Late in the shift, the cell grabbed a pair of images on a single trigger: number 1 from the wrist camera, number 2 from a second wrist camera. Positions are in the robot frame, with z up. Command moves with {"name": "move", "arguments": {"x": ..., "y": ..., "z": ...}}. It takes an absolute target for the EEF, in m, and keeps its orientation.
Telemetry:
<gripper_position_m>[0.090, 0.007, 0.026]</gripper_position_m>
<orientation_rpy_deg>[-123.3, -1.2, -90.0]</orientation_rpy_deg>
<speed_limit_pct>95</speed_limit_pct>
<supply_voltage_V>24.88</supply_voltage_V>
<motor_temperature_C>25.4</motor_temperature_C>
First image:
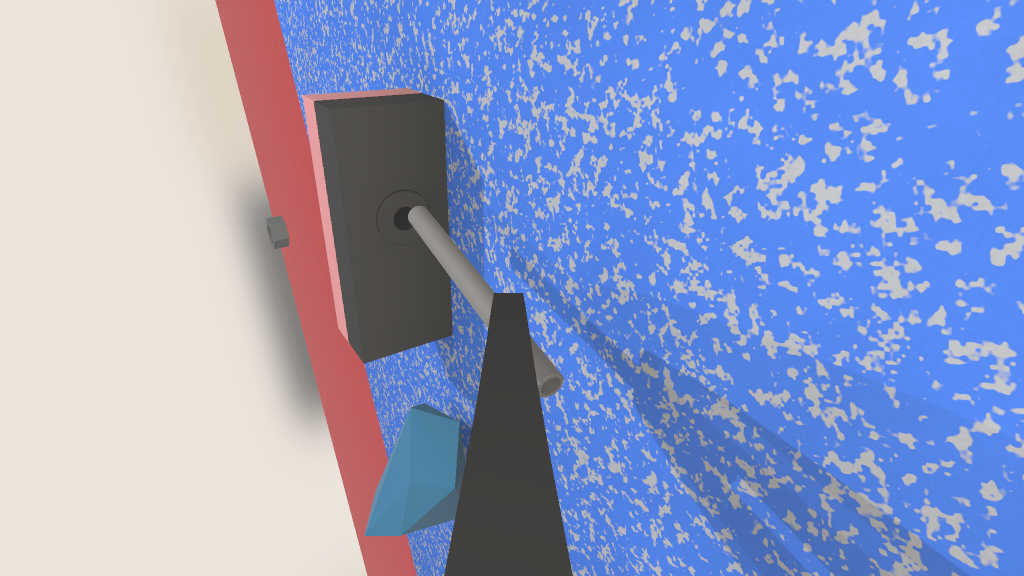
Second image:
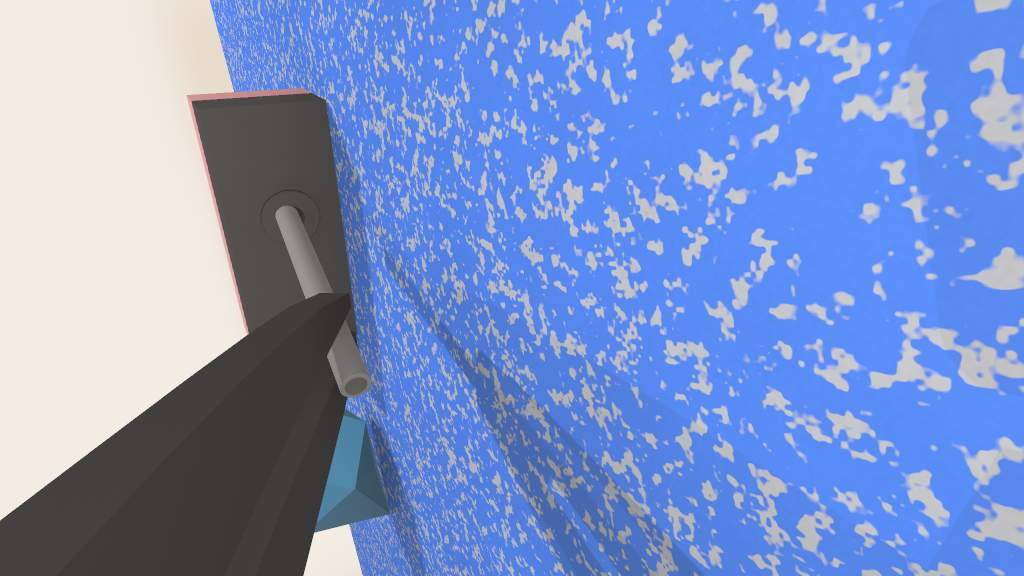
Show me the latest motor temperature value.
25.4 C
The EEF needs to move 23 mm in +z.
{"name": "move", "arguments": {"x": 0.090, "y": 0.007, "z": 0.049}}
